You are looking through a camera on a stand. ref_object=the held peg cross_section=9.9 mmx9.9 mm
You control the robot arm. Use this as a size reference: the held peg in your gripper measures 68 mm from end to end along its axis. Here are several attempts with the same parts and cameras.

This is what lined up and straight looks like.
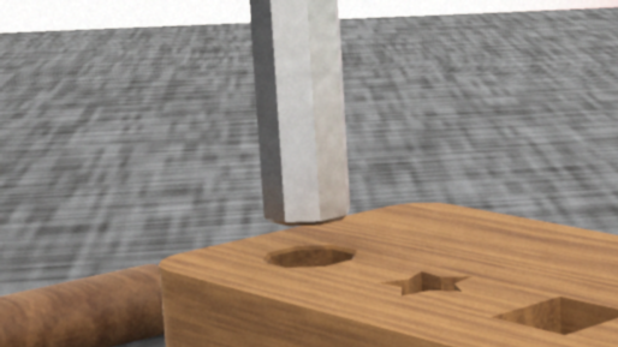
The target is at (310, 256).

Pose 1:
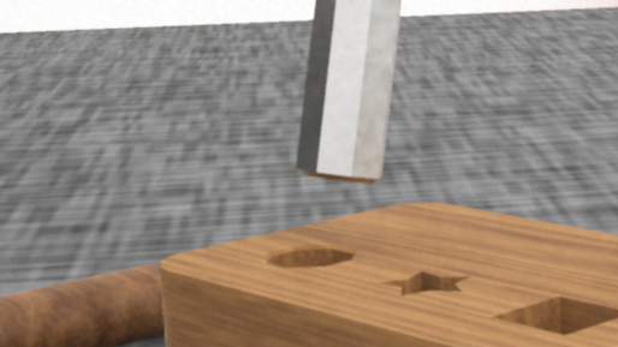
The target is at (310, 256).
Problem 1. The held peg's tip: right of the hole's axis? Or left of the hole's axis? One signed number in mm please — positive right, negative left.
4
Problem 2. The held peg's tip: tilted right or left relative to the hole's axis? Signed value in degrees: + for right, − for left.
-10
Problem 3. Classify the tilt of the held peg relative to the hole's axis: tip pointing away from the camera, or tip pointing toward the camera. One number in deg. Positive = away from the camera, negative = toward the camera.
-8
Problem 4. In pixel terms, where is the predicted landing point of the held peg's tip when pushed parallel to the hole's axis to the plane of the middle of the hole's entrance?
(342, 251)
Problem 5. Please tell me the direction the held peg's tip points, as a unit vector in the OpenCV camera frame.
[-0.13, 0.99, 0.10]

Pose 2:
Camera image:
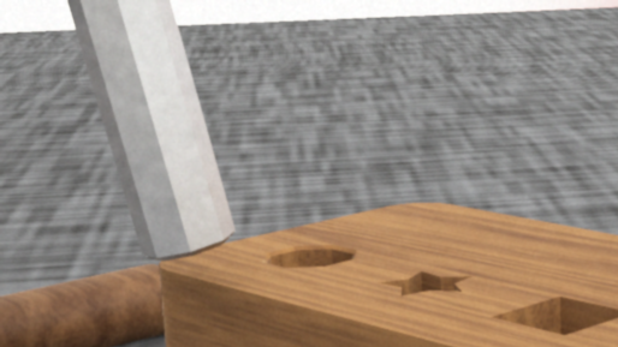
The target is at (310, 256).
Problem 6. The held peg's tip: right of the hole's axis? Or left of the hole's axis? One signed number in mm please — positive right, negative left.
-14
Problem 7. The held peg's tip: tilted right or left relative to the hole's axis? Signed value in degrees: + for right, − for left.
11
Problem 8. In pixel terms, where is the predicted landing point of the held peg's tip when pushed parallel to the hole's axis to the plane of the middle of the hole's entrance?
(193, 284)
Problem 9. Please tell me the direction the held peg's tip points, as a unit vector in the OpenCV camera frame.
[0.22, 0.94, 0.27]
